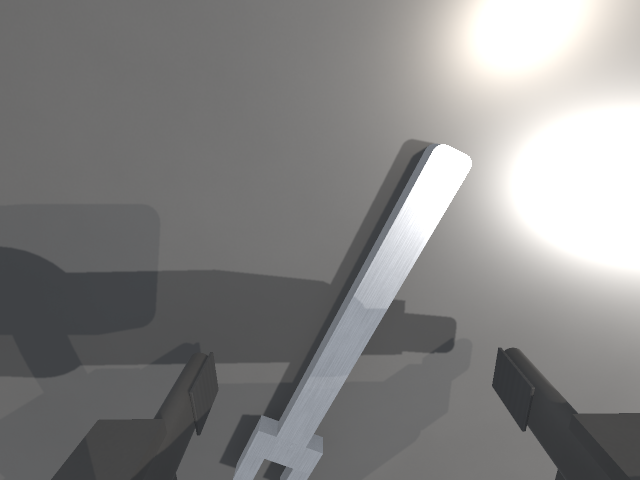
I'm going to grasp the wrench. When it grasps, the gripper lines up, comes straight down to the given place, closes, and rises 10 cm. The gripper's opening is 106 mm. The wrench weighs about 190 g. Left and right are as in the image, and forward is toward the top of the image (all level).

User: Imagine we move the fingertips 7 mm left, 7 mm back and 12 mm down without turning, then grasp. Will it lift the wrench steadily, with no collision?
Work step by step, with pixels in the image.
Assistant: Open fingertips: [209, 364] and [460, 360]
Their height above the table: 6 mm
Way in: clear.
The fingers overlap it by 3 mm from their tips.
Width at the pads: 24 mm
Once gripped, the pads press on it head-on.
Weight: about 190 g
Center of mass: [334, 359], 0 mm horizontally from the middle of where it's gripped
The pads can hold that.
Answer: Yes.
